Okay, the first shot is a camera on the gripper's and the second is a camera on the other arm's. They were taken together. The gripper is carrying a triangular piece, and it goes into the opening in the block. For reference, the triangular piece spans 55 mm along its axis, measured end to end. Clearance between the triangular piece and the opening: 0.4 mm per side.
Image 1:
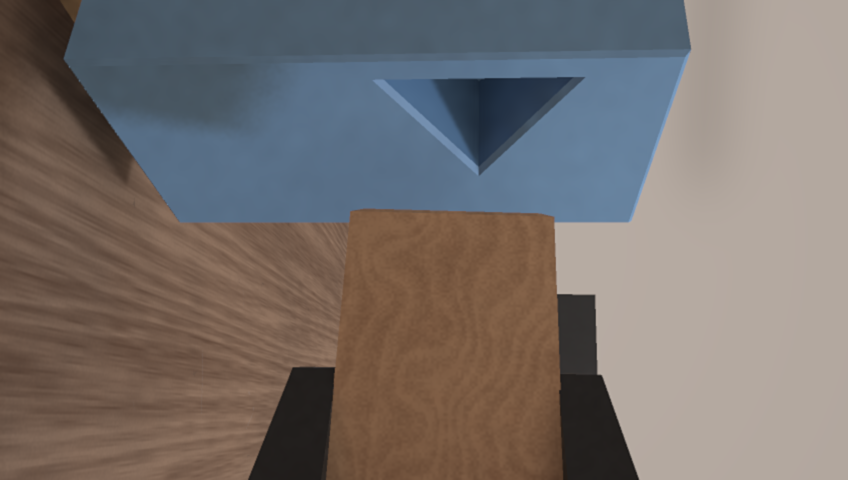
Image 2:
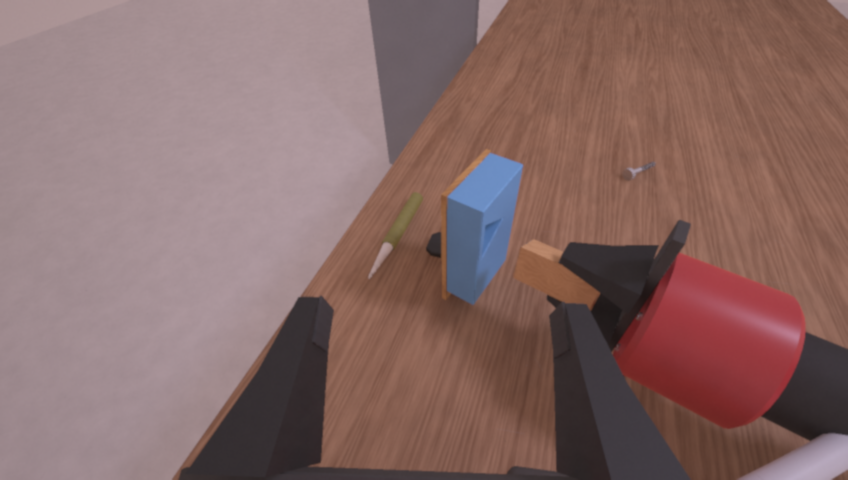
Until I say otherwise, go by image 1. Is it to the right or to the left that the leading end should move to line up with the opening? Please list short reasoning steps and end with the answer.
Leading end at (451, 233), opening at (478, 115)
Gap along the axis ≈ 25.3 mm
Pushed straight in, it lands at (454, 111)
Its miss has a component of 24.2 px to the left
Scale that way ≈ 5.45 px/mm
Offset = 24.2 / 5.45 = 4.4 mm
=> right
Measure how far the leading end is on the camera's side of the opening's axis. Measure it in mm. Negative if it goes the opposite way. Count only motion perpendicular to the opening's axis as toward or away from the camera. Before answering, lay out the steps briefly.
Image 1: leading end at (451, 233), opening at (478, 115)
Image 2: leading end at (521, 254), opening at (490, 234)
Let g be the gap along the axis, d the offset away from image 1's camera, and s the offset to the right in image 1
s ≈ -4.4 mm
In image 1 it looks 19.8 mm out along the axis: 0.81 g + 0.59 d + 0.01 s = 19.8
In image 2 it looks 3.8 mm across the axis (down is positive): -0.73 d - 0.68 s = 3.8
Solving: g = 25.3 mm, d = -1.1 mm
=> +1.1
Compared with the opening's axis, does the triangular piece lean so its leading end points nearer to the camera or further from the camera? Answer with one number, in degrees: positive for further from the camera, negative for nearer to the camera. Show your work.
Leading end at (451, 233)
30 mm back along its center line: (446, 409)
If it were straight, that would be at (447, 409)
The difference has a component of 0.4 px further from the camera
At about 1.76 px/mm, that's 0.4 / 1.76 = 0.2 mm
Its back end leans asin(0.2 / 30) = 0° that way
=> 0
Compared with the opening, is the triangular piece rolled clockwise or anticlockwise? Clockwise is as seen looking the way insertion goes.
clockwise
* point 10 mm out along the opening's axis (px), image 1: (477, 161)
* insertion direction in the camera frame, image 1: [0.04, -0.89, 0.46]
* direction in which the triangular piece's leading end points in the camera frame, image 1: [0.04, -0.89, 0.45]
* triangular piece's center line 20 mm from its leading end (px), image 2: (548, 266)
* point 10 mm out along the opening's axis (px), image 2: (503, 240)
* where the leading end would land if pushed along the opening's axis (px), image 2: (489, 239)
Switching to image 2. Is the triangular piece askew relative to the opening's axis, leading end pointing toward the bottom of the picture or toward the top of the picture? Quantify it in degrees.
0°
